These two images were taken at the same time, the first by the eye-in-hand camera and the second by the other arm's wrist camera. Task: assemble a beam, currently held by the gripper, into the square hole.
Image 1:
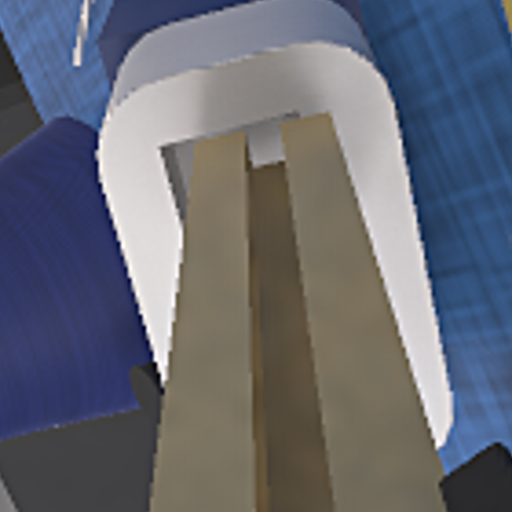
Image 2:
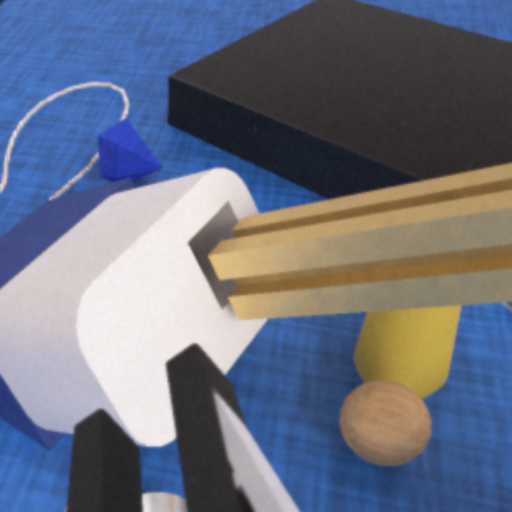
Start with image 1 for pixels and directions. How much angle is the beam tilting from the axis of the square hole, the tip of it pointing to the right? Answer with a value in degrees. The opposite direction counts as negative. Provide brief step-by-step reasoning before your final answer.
Tip at (276, 191)
50 mm back along its center line: (288, 309)
If it were straight, that would be at (293, 329)
The difference has a component of 3.5 px to the left
At about 8.83 px/mm, that's 3.5 / 8.83 = 0.4 mm
Its back end leans asin(0.4 / 50) = 0° that way
So: 0

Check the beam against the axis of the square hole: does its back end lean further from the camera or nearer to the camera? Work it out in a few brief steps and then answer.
Tip at (276, 191)
50 mm back along its center line: (288, 309)
If it were straight, that would be at (293, 329)
The difference has a component of 19.5 px nearer to the camera
At about 8.07 px/mm, that's 19.5 / 8.07 = 2.4 mm
Its back end leans asin(2.4 / 50) = 3° that way, so its tip points further from the camera
So: Nearer
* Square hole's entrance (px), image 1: (245, 195)
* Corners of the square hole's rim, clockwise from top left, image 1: (158, 146), (298, 111), (328, 243), (195, 275)
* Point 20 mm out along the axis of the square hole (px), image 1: (247, 241)
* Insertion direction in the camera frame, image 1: [0.02, -0.45, 0.89]
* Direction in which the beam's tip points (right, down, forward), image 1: [0.03, -0.41, 0.91]
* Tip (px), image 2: (241, 267)
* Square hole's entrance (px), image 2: (225, 254)
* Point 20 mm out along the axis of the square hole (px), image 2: (290, 246)
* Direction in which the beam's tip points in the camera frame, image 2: [-0.66, 0.10, 0.74]
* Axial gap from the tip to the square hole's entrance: 2.7 mm
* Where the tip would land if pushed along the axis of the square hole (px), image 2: (233, 268)
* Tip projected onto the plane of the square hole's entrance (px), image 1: (275, 186)
